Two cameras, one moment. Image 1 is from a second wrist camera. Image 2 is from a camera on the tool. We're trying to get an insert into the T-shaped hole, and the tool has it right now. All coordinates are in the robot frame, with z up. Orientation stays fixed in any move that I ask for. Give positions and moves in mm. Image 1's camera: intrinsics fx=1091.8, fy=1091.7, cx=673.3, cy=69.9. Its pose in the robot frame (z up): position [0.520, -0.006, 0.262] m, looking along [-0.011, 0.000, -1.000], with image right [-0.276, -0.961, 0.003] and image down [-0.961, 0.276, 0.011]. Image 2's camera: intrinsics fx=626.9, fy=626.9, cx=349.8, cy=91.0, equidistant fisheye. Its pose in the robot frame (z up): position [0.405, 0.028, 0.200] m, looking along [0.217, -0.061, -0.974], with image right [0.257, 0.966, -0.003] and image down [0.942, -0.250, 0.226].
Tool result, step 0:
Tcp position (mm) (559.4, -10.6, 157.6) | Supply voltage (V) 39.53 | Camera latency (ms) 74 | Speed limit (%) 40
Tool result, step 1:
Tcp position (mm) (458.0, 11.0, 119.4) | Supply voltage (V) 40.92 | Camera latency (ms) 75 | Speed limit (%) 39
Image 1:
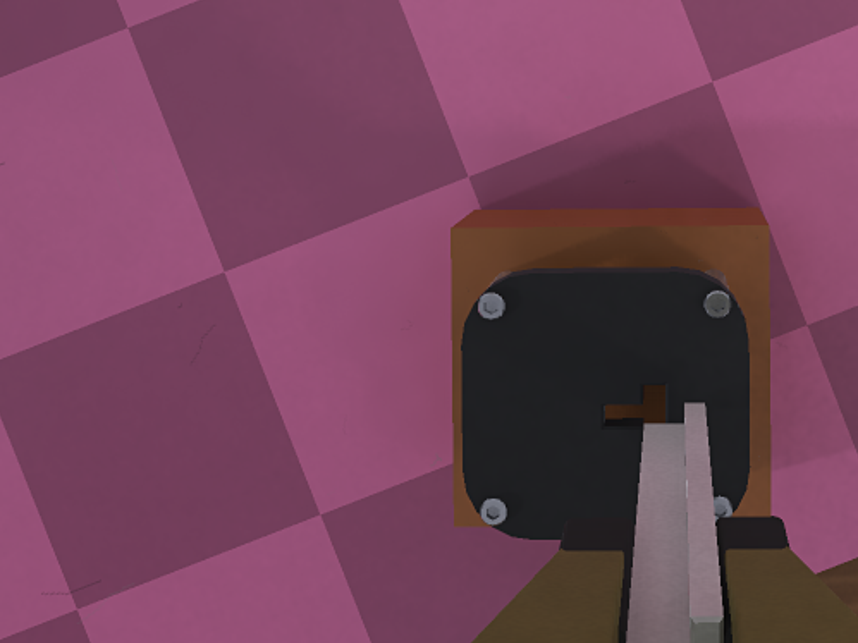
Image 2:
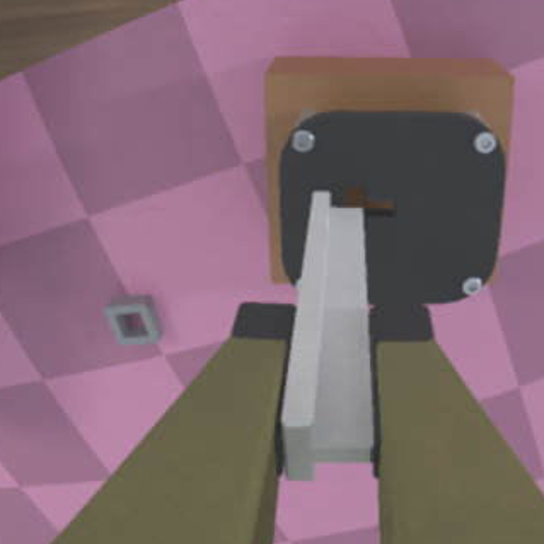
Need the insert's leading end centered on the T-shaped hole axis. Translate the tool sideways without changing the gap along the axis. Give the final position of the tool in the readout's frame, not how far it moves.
(461.0, 17.5, 119.4)
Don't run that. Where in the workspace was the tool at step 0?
(559.4, -10.6, 157.6)
